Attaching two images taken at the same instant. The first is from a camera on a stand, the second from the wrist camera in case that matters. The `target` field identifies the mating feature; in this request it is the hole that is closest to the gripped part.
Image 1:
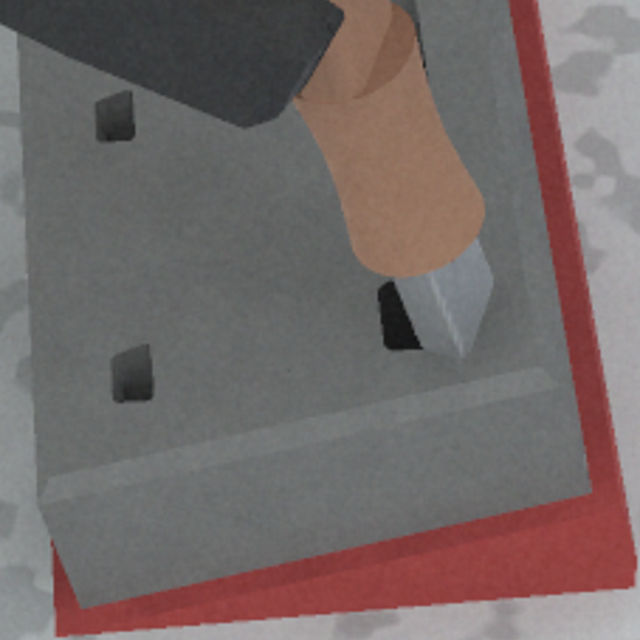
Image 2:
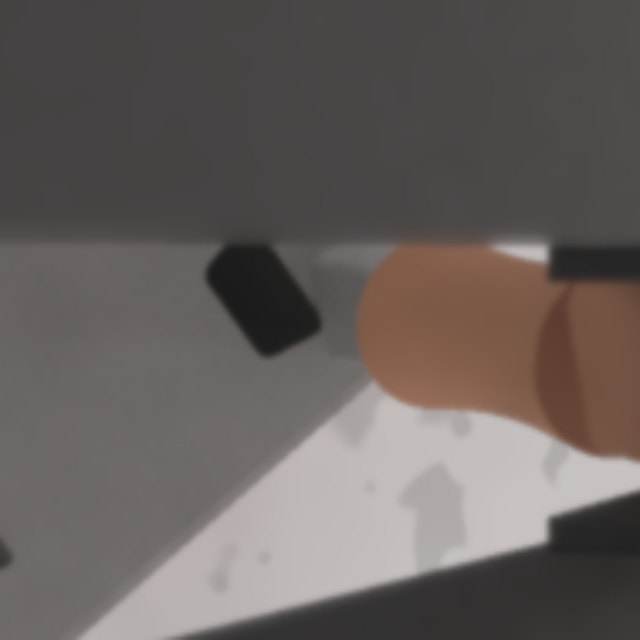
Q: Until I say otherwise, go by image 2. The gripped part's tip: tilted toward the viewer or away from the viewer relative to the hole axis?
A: Away

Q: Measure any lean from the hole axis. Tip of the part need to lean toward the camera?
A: Yes

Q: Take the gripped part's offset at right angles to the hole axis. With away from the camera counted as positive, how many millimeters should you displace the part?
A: -7 mm

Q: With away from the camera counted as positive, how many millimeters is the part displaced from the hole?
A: 7 mm

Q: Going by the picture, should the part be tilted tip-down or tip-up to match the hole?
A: tip-down

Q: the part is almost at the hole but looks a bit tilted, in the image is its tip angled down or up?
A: its tip is angled up.

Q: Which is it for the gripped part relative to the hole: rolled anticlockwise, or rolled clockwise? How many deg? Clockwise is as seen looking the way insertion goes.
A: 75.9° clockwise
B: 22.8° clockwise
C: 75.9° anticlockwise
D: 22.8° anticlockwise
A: B

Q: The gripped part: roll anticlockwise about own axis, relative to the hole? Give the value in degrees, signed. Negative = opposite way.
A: -22.8

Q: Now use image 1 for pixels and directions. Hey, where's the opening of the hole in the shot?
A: [410, 311]

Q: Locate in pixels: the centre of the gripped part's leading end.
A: [457, 319]

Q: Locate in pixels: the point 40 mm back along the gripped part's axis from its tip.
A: [349, 58]

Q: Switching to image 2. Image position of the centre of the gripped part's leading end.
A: [348, 301]

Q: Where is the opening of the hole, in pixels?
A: [261, 295]

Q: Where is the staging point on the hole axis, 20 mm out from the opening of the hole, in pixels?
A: [388, 309]

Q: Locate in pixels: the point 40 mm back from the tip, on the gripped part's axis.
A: [610, 358]

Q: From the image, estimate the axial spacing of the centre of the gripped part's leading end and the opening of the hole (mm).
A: 2 mm

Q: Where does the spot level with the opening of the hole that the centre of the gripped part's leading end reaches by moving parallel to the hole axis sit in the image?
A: [335, 300]

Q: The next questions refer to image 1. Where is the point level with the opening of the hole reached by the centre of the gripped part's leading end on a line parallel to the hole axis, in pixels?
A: [461, 332]
